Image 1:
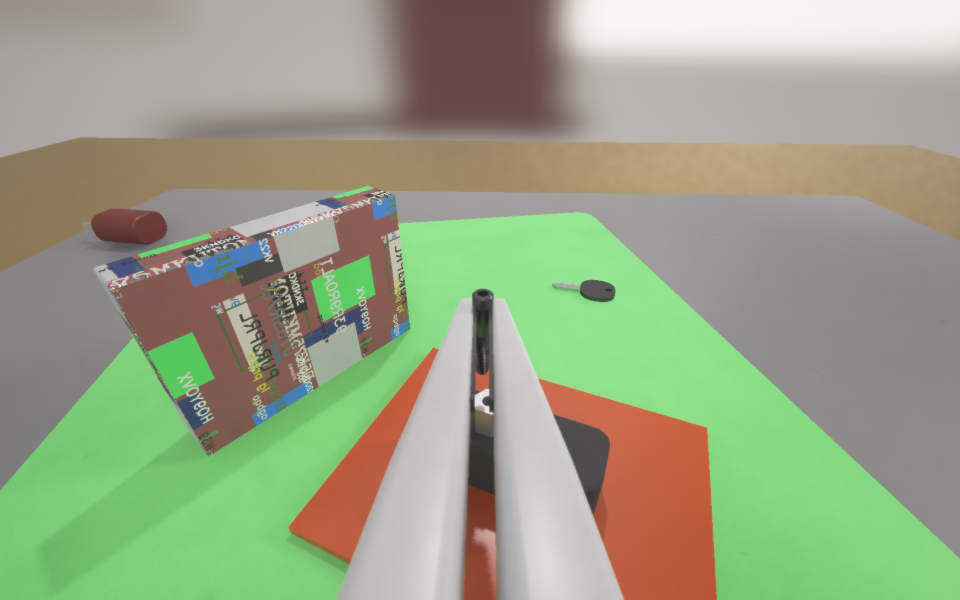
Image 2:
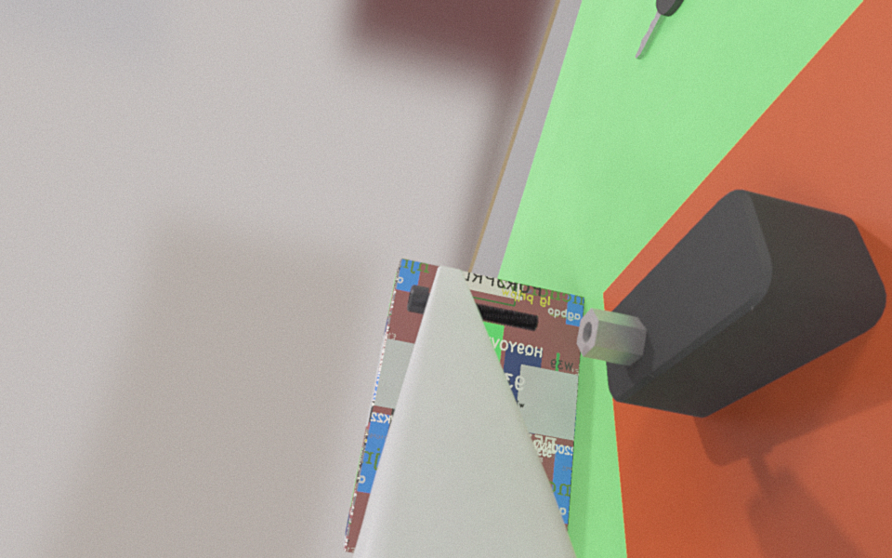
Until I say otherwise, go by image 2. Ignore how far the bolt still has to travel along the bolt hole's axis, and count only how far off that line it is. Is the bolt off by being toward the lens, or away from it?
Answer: Away from the lens, 4 mm.
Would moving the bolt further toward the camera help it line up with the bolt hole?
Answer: Yes
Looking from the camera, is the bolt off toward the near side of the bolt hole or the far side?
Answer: Far side
